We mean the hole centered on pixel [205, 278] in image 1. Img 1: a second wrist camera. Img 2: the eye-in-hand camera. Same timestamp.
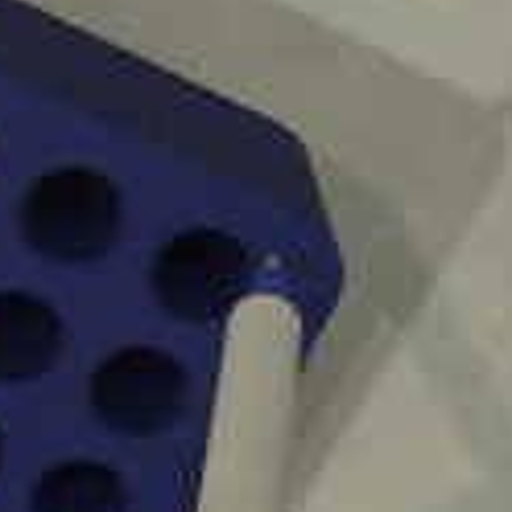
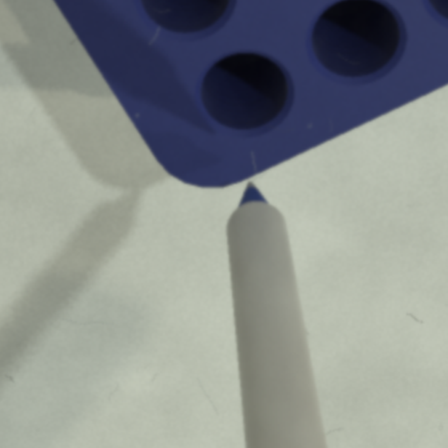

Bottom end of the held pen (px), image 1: (273, 259)
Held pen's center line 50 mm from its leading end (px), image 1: (250, 436)
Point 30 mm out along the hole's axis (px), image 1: (214, 355)
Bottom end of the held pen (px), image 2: (250, 183)
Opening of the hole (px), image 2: (244, 94)
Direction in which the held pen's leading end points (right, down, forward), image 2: [-0.05, -0.35, 0.94]
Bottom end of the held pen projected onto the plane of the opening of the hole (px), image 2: (246, 152)
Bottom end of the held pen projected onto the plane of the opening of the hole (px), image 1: (267, 233)

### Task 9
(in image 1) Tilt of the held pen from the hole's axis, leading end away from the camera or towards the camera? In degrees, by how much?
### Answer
Towards, 4.6°

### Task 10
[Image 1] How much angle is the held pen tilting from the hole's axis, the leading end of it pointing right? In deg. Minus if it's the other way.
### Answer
8.7

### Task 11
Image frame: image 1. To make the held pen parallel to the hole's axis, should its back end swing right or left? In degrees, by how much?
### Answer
Right, 8.7°

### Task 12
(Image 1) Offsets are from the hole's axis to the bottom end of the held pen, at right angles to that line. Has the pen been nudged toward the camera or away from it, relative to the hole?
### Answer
Toward it

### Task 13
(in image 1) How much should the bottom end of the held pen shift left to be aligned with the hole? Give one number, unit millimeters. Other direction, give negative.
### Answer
11

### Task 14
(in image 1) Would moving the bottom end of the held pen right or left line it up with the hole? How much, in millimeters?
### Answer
Left, 11 mm
